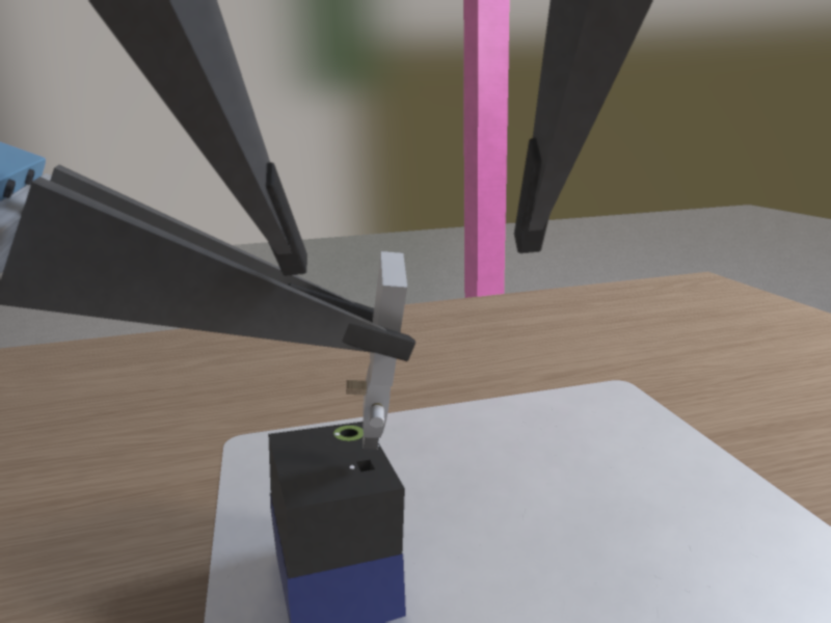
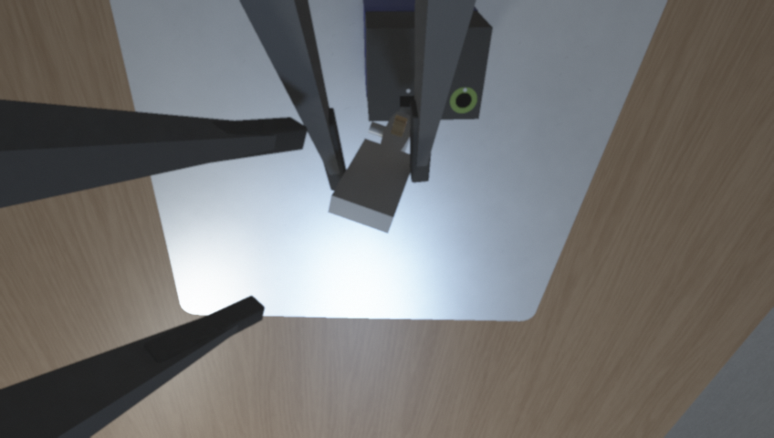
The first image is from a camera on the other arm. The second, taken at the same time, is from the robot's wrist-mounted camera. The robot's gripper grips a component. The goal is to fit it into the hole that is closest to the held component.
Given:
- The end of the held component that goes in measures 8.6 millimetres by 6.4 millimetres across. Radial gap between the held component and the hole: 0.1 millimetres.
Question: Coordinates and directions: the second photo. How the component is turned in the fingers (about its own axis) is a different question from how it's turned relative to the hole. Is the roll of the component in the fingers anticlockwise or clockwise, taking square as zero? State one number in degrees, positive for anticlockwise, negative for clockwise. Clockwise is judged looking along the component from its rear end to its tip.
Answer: -18
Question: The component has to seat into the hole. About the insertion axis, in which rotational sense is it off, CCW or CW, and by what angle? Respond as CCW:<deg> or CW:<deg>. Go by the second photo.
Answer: CW:14
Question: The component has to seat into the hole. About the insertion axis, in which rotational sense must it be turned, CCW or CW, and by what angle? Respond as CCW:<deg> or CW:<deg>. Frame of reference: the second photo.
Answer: CCW:14
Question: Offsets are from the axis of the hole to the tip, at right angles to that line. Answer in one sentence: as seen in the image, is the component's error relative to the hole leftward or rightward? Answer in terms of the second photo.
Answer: Its error is leftward.
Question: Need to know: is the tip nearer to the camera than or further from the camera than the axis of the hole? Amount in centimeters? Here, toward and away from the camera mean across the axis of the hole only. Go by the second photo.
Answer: further, 0.13 cm
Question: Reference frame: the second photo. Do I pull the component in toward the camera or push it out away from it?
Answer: Pull it in toward the camera, 1.3 mm.
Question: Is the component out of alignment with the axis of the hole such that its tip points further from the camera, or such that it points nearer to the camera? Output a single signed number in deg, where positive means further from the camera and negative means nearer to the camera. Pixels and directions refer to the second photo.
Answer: 5
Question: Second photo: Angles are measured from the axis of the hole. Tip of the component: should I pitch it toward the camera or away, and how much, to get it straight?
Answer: Toward, 5°
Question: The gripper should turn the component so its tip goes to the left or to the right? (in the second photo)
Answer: So the tip goes to the left.
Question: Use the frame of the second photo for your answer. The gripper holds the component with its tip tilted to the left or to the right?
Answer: The tip is tilted to the right.
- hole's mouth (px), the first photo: (365, 465)
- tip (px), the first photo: (370, 442)
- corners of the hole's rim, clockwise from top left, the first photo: (355, 461), (370, 459), (375, 469), (360, 472)
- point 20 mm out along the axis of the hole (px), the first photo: (366, 425)
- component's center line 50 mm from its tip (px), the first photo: (382, 353)
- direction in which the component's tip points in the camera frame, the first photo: [-0.14, 0.83, 0.54]
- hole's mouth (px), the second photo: (407, 101)
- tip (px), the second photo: (407, 114)
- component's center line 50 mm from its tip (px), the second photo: (385, 161)
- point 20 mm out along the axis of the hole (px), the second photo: (411, 117)
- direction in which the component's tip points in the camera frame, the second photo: [0.23, -0.61, 0.76]
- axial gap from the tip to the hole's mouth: 1.22 cm
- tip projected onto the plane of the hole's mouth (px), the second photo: (405, 104)
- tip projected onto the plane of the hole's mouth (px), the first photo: (370, 466)
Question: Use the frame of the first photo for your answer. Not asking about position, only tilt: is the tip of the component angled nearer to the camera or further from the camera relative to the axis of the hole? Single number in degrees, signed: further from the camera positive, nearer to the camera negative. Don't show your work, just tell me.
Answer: 17
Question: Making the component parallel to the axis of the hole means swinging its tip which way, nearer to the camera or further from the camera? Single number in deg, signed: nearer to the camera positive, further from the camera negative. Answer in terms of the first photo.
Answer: 17
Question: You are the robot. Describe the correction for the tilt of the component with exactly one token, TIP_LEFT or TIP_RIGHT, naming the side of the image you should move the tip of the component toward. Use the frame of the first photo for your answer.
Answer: TIP_RIGHT
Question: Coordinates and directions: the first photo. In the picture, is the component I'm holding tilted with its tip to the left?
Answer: Yes
